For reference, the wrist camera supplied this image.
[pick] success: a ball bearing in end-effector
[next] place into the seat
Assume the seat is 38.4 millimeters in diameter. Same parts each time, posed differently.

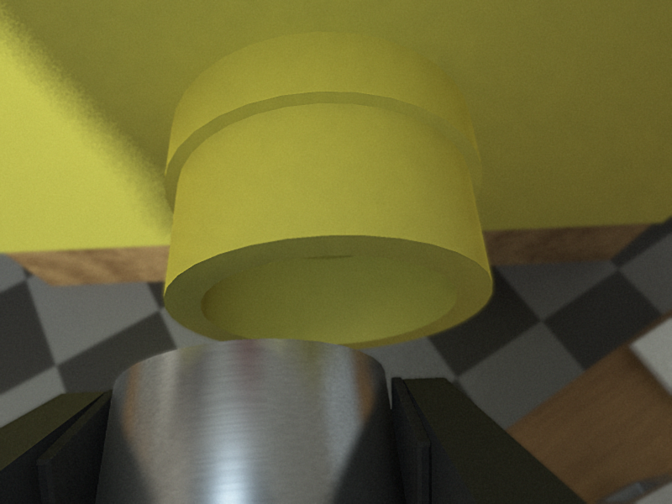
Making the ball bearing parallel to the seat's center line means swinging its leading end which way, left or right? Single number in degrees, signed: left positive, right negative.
-2
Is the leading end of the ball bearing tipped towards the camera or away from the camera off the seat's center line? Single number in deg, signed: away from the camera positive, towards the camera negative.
+6
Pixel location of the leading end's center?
(255, 390)
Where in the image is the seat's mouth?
(329, 310)
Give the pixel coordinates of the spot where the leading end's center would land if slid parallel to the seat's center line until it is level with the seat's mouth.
(257, 315)

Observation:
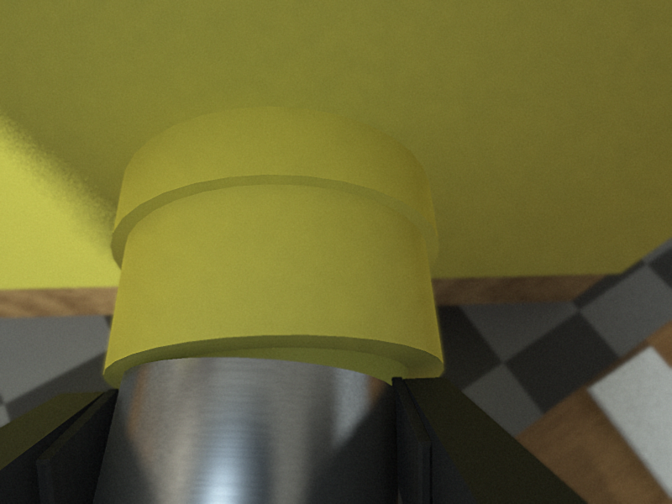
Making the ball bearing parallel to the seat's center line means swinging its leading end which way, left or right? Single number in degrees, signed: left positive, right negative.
+4
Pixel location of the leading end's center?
(263, 390)
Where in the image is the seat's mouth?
(280, 382)
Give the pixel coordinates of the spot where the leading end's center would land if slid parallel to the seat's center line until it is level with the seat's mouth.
(263, 379)

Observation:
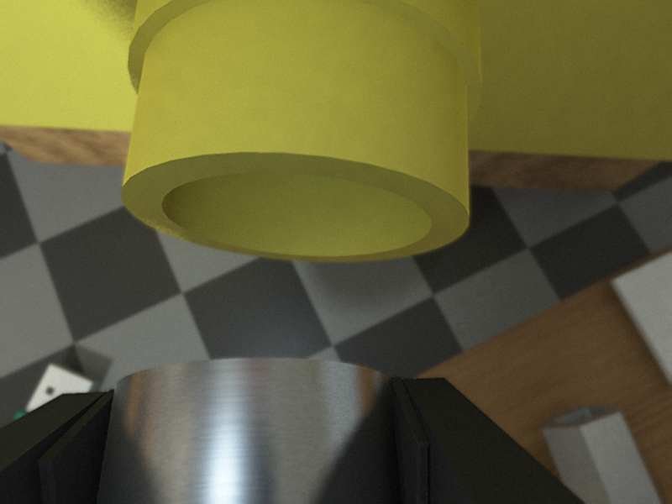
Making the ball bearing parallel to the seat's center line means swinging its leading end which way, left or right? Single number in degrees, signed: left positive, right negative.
-4
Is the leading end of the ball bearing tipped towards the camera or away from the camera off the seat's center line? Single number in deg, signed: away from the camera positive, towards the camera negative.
+13
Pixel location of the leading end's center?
(258, 390)
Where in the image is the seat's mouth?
(298, 225)
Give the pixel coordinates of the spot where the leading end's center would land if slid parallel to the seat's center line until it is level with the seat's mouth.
(272, 231)

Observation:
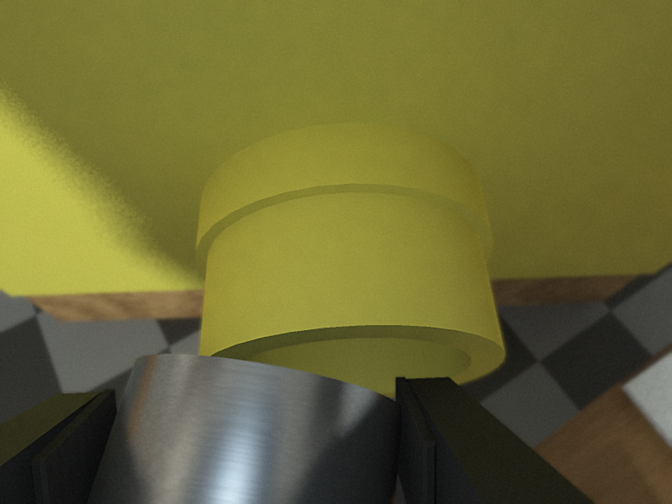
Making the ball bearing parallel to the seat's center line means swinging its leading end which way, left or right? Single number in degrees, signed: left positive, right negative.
+11
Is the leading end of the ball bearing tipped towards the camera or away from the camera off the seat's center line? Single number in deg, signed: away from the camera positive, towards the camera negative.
-2
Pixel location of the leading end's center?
(270, 390)
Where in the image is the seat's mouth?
(350, 373)
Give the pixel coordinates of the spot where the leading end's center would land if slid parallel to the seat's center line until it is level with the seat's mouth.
(270, 363)

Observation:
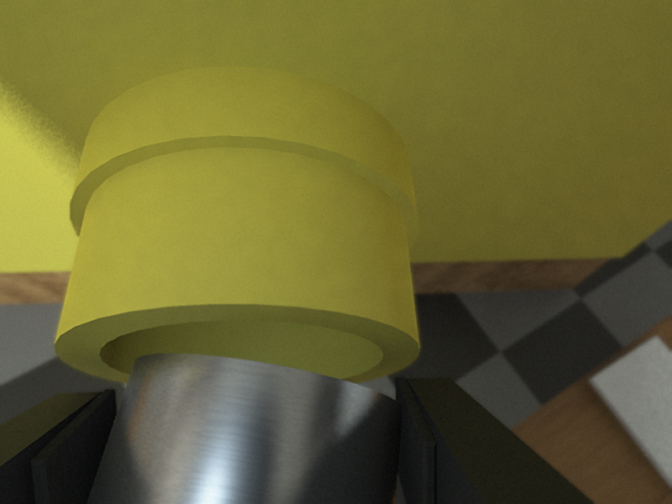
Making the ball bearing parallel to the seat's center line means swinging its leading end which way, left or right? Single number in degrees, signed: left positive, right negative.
+10
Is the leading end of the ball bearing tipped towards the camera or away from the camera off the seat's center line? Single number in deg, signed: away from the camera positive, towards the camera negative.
-2
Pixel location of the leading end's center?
(270, 390)
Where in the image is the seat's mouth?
(247, 363)
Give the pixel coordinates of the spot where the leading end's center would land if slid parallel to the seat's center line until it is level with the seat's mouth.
(270, 365)

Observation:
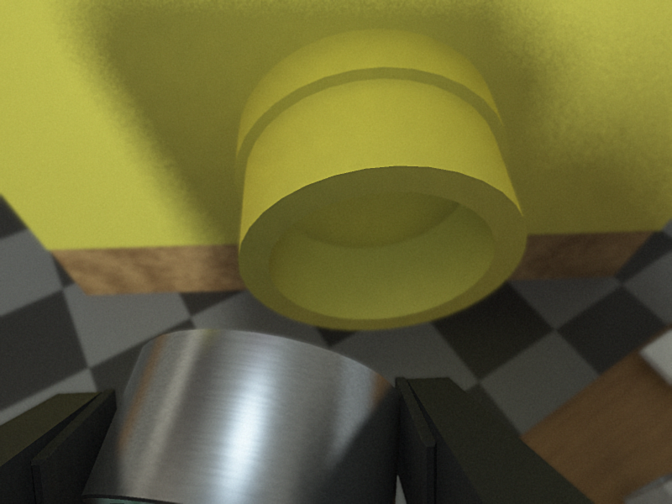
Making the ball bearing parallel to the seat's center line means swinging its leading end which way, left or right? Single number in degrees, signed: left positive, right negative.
+11
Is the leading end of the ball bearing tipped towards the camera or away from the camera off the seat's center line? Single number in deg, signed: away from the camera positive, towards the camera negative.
0
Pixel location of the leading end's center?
(270, 389)
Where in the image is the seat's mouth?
(380, 267)
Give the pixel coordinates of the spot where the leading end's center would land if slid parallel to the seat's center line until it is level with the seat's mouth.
(274, 269)

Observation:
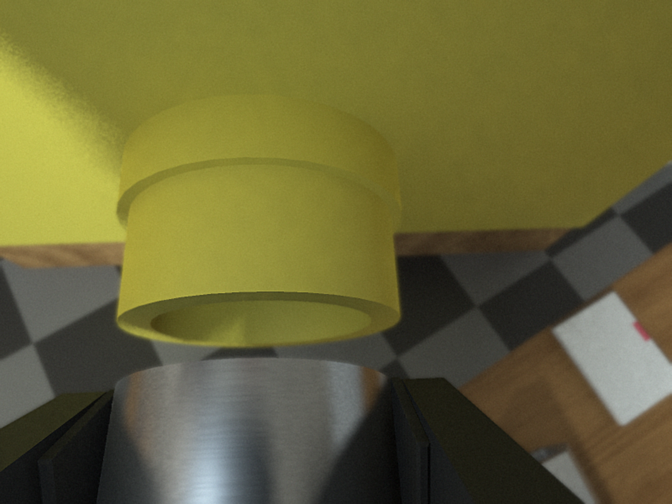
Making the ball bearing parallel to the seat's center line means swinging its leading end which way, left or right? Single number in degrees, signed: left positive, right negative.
+1
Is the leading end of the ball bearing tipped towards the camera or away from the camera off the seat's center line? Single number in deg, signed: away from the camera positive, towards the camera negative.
+7
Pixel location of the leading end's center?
(258, 390)
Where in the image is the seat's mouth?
(264, 326)
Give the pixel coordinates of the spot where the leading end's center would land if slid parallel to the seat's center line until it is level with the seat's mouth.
(259, 309)

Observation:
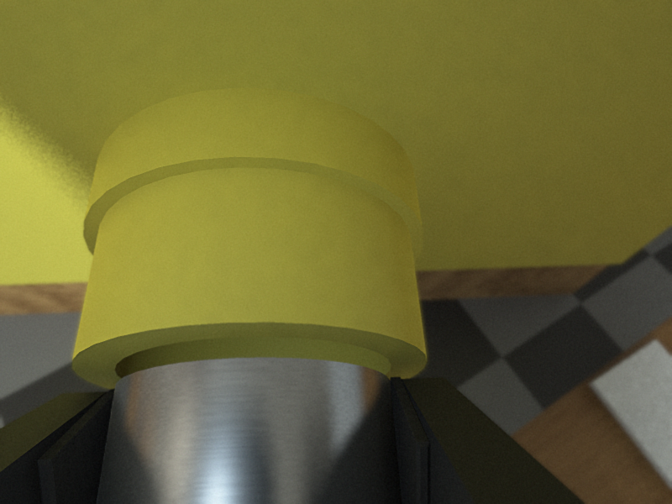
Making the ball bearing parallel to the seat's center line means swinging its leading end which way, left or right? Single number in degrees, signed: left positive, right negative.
0
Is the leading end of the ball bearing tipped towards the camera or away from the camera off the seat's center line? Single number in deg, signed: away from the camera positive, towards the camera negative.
0
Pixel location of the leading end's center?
(258, 390)
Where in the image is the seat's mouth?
(258, 375)
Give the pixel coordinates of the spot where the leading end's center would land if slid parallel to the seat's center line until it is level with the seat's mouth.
(258, 375)
